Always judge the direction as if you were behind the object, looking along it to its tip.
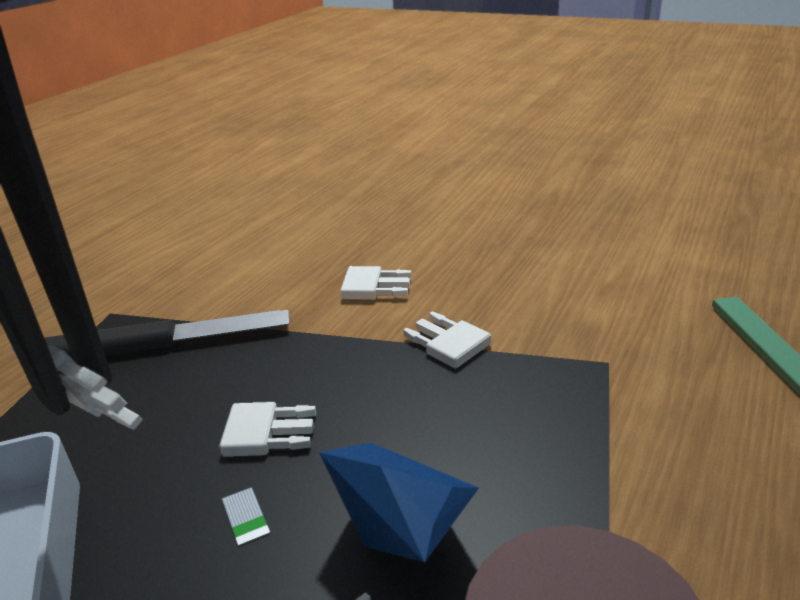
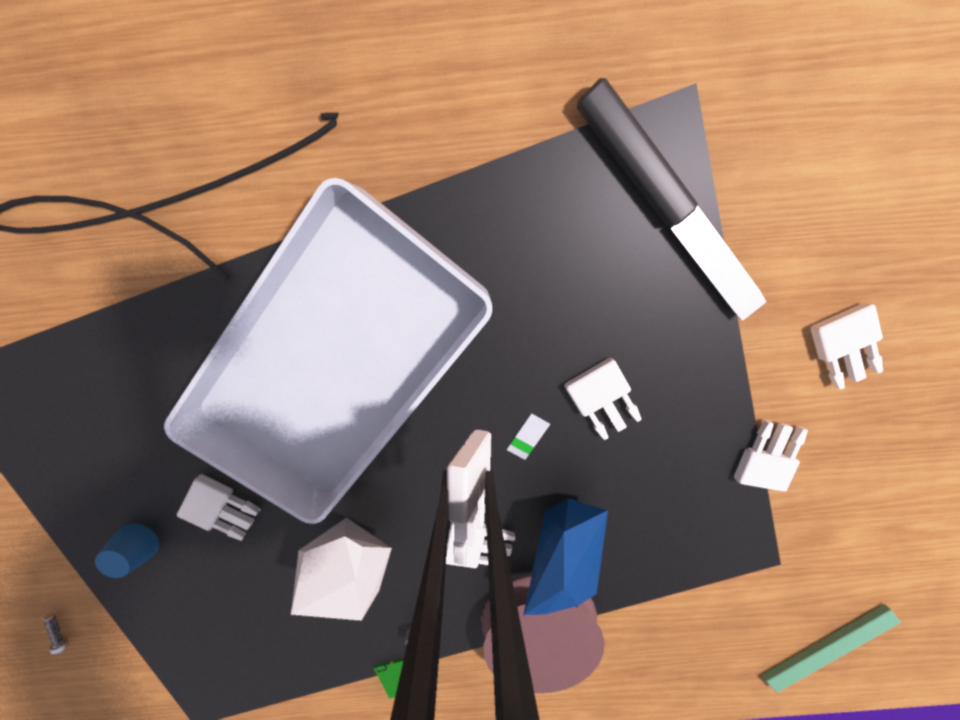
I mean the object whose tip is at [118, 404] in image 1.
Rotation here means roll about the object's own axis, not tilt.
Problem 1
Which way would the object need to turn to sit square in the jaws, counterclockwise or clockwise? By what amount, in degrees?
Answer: 18° counterclockwise
